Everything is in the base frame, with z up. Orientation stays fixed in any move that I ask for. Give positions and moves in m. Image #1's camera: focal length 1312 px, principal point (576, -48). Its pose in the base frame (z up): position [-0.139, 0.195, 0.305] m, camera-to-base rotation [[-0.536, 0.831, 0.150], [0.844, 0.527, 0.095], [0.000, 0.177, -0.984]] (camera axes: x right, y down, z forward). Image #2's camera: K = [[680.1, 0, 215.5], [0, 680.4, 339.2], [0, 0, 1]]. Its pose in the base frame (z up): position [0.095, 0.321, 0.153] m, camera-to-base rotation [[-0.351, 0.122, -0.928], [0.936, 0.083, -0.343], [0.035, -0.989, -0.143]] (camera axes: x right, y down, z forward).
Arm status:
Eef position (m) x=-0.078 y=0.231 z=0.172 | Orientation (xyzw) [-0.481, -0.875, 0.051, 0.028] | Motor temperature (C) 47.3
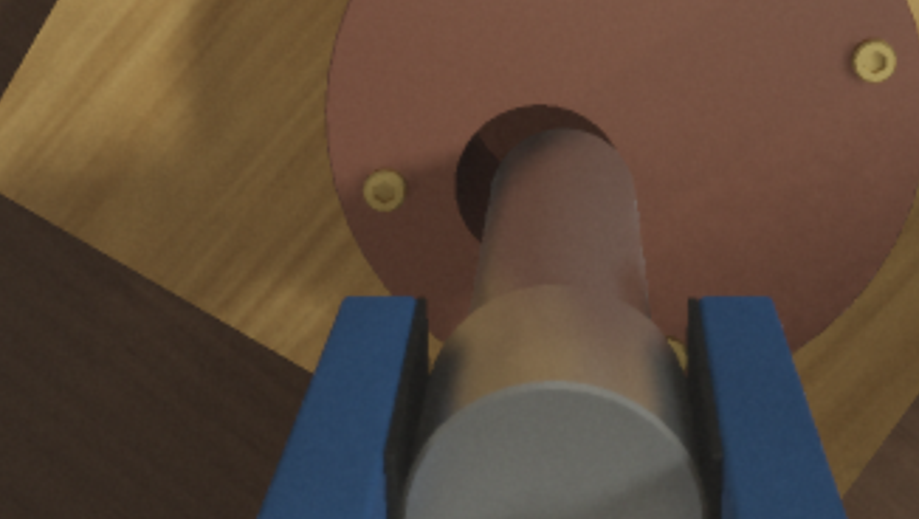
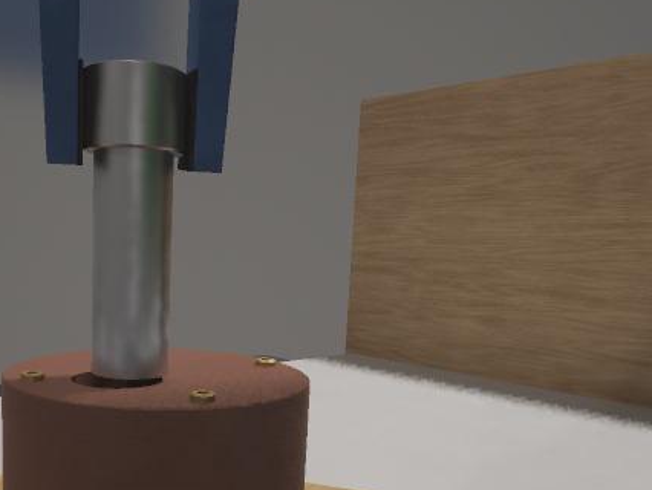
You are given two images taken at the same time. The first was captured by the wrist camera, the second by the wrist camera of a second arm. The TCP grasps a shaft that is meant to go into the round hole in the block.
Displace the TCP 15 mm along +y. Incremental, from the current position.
x=0.000 y=0.015 z=0.000
